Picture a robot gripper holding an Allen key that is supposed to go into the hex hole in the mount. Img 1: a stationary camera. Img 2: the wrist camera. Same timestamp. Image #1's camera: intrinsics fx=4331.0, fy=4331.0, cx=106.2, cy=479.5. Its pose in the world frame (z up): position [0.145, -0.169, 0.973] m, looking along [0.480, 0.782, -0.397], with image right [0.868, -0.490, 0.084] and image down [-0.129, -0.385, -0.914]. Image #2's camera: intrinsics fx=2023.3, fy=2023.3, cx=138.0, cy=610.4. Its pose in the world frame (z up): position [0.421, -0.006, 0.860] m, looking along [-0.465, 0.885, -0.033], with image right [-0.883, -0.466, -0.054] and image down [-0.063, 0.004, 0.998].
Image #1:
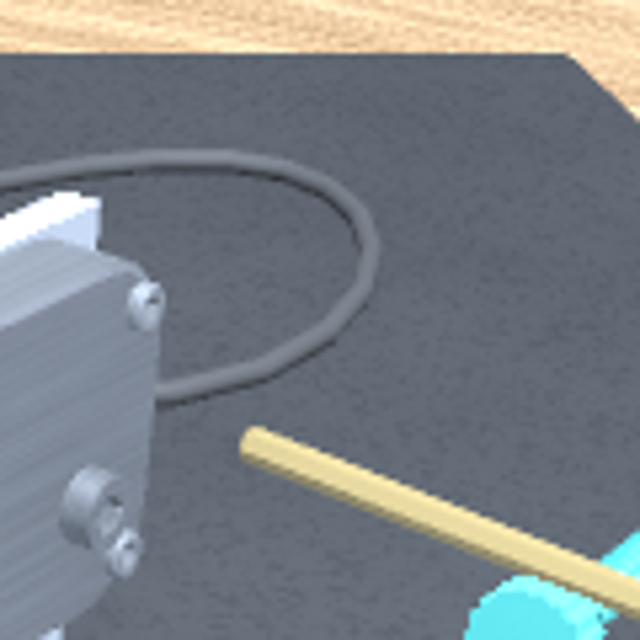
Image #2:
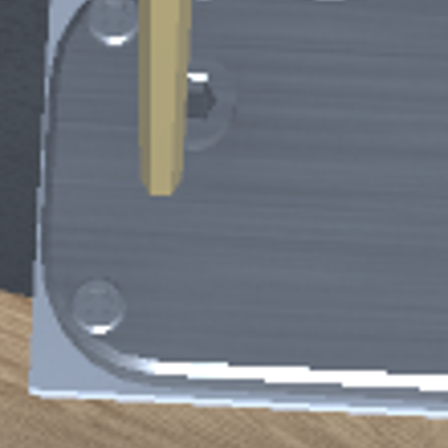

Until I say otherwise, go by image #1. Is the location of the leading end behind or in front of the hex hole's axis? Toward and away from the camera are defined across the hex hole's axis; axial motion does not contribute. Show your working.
Image #1: leading end at [247, 442], hex hole at [110, 514]
Image #2: leading end at [160, 178], hex hole at [193, 96]
Let g be the gap along the axis, d the offset away from image #1's camera, and s the offset downward in image #1
s ≈ -10.2 mm
In image #1 it looks 9.7 mm out along the axis: 0.89 g + 0.46 d + 0.01 s = 9.7
In image #2 it looks -2.1 mm across the axis (right is positive): -0.9 d + 0.43 s = -2.1
Solving: g = 12.3 mm, d = -2.5 mm
Final answer: In front
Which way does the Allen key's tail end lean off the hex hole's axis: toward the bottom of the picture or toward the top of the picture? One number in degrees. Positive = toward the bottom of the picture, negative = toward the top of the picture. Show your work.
Leading end at [247, 442]
30 mm back along its center line: [534, 558]
If it were straight, that would be at [538, 535]
The difference has a component of 22.2 px toward the bottom of the picture
At about 11.31 px/mm, that's 22.2 / 11.31 = 2.0 mm
Its tail end leans asin(2.0 / 30) = 4° that way, so its leading end points toward the top of the picture
Final answer: 4
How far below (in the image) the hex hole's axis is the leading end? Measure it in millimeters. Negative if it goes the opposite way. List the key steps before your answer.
Leading end at [247, 442], hex hole at [110, 514]
Gap along the axis ≈ 12.3 mm
Pushed straight in, it lands at [133, 406]
Its miss has a component of 109.8 px toward the top of the picture
Scale that way ≈ 10.74 px/mm
Offset = 109.8 / 10.74 = 10.2 mm
Final answer: -10.2
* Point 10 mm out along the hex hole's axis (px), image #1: [202, 544]
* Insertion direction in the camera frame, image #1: [-0.84, -0.28, 0.46]
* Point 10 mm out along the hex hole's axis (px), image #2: [195, 61]
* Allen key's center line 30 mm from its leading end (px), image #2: [164, 31]
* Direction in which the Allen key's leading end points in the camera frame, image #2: [0.00, 0.11, 0.99]
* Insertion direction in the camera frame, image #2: [0.01, 0.03, 1.00]
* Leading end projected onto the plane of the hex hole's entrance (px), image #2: [160, 213]
